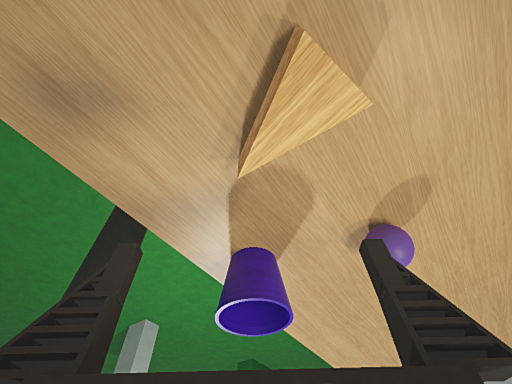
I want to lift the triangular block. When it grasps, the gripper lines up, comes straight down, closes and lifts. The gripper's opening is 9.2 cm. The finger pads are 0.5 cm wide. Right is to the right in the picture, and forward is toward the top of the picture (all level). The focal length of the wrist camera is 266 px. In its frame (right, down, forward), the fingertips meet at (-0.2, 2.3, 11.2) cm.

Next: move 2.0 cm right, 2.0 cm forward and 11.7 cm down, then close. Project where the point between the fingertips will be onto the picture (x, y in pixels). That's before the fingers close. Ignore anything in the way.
(277, 100)

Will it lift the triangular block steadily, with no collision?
No

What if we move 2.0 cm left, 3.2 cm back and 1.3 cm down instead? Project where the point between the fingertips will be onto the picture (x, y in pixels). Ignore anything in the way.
(213, 266)

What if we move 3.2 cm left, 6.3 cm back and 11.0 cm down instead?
(215, 195)

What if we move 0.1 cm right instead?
(253, 246)

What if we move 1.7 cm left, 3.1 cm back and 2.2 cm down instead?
(220, 251)

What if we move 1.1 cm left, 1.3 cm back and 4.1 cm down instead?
(231, 205)

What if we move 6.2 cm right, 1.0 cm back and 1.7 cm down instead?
(375, 229)

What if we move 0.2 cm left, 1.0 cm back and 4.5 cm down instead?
(247, 196)
